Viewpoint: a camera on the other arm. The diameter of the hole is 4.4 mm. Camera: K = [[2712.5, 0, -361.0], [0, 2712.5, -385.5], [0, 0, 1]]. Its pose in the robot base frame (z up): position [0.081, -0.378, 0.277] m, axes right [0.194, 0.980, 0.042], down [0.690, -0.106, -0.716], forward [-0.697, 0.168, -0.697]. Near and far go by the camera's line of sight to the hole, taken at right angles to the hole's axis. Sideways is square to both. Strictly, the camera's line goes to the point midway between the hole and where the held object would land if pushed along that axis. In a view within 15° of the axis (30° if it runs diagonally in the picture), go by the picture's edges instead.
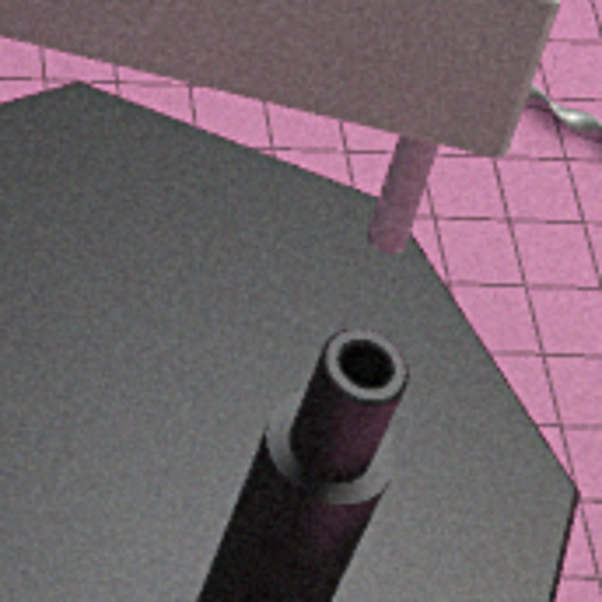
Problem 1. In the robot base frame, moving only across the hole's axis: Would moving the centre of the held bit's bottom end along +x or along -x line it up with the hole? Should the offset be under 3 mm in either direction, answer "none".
none

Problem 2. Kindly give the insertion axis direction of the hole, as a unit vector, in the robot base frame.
[0.00, 0.00, -1.00]

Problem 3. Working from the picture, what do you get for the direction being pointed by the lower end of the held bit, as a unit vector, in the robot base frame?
[0.22, -0.11, -0.97]

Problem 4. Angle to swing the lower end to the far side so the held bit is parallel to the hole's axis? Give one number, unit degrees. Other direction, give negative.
14

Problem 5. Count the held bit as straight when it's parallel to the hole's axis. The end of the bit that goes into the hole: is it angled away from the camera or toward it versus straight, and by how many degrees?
Toward the camera, 14°

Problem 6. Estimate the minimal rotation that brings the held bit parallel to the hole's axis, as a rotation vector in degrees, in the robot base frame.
[6, 13, 0]
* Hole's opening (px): (365, 364)
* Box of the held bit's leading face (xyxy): [365, 228, 404, 256]
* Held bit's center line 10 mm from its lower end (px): (415, 152)
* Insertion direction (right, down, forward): [-0.04, 0.72, 0.70]
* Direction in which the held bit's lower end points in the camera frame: [-0.11, 0.86, 0.51]
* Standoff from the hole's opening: 18.2 mm
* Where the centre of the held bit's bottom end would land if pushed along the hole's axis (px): (337, 356)
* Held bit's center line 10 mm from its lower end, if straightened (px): (414, 173)
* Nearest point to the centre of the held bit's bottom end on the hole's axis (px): (415, 250)
